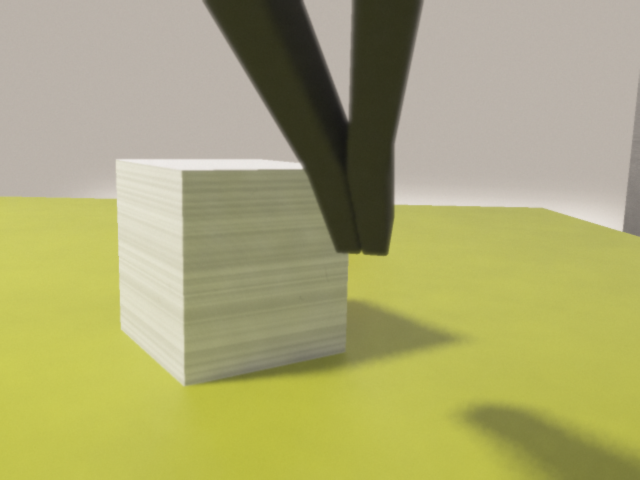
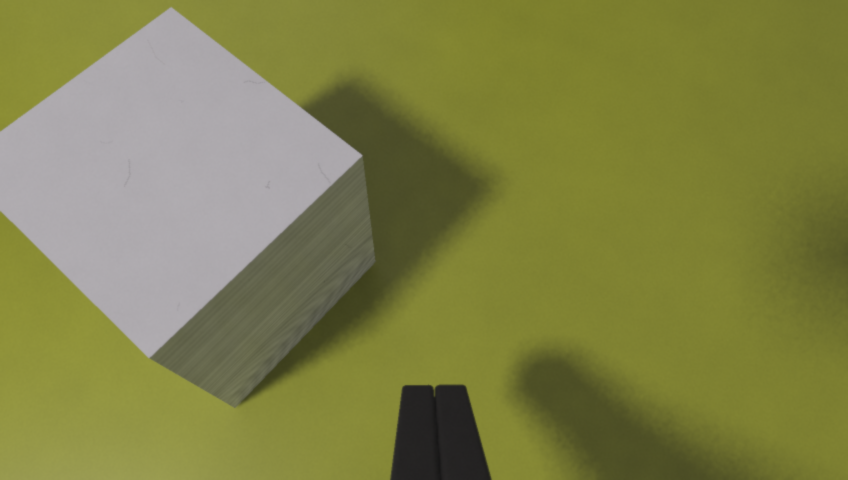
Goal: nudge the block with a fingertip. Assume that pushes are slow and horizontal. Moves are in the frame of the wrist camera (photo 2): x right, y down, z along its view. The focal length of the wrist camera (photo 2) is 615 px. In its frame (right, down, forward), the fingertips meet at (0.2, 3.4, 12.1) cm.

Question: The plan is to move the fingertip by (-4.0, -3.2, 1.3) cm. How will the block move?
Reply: It slides along with almost no turn.

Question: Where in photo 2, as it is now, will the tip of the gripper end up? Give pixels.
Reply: (250, 248)

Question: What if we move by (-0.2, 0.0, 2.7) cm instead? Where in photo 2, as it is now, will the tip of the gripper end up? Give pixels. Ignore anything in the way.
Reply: (425, 379)

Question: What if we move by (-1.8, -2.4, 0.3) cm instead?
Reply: (345, 285)
